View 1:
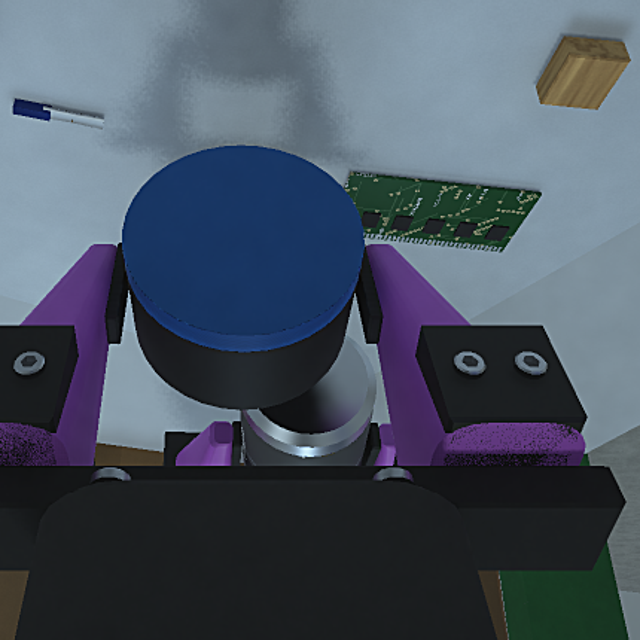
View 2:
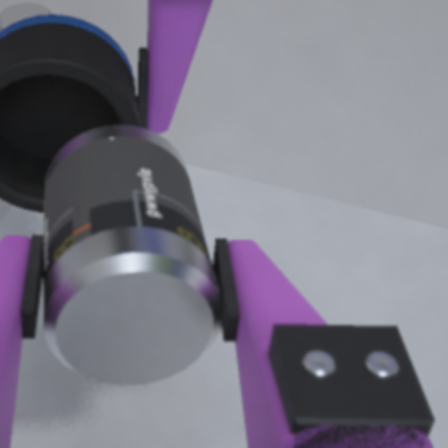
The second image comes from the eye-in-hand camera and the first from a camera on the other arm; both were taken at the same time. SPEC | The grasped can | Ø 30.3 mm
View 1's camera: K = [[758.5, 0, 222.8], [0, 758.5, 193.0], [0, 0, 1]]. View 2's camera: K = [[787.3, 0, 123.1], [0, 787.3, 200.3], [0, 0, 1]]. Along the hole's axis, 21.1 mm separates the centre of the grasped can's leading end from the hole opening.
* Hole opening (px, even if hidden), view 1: (240, 312)
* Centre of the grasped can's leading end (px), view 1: (307, 376)
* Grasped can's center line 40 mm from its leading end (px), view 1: (301, 451)
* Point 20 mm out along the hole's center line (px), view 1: (238, 362)
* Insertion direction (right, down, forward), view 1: [0.00, -0.66, -0.75]
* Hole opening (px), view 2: (50, 142)
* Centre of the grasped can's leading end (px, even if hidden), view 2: (116, 182)
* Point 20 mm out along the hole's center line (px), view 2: (46, 191)
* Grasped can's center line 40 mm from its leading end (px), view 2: (132, 314)
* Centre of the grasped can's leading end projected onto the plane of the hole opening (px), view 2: (114, 131)
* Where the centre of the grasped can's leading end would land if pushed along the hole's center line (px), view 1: (316, 325)
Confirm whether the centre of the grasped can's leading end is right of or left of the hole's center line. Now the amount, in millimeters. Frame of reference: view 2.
Right, 15 mm
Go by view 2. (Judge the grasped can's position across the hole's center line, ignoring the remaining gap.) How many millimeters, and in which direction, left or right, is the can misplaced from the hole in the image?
15 mm, right
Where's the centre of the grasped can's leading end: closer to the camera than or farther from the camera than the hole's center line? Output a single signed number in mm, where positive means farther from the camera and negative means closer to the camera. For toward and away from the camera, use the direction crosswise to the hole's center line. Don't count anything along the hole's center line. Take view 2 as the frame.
-3
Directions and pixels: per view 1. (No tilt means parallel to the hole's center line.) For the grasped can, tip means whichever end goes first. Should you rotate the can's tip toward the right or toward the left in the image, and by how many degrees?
Toward the right, 2.6°
